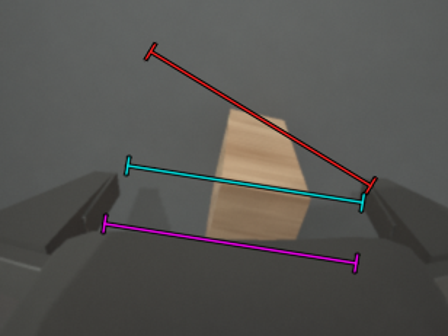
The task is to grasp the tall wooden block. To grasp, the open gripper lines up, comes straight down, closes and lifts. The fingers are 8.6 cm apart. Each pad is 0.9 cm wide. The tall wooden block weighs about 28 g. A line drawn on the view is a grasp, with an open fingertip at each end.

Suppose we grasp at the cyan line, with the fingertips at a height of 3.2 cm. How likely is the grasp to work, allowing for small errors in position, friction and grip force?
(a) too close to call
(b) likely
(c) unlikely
b
